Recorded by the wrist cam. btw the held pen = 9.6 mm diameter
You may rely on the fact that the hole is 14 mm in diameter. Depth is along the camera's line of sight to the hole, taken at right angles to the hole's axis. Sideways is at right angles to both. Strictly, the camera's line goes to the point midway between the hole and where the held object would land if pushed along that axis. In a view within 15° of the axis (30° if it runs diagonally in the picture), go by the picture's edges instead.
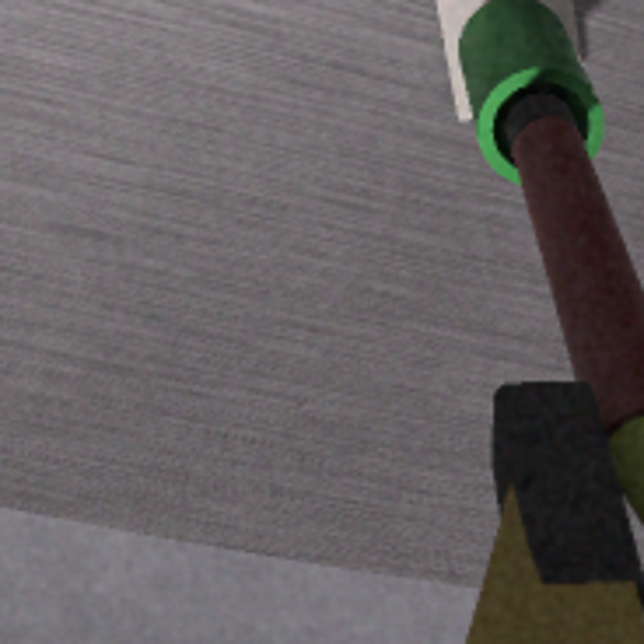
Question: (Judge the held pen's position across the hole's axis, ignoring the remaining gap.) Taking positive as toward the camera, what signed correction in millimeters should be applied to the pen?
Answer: -1.6 mm
